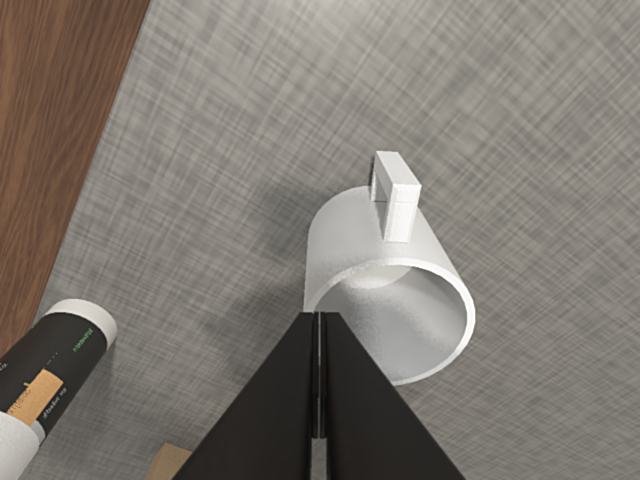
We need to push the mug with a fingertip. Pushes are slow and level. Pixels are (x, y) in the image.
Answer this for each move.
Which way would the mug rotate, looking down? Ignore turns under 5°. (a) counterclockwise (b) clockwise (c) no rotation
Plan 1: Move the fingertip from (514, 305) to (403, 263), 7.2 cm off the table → a
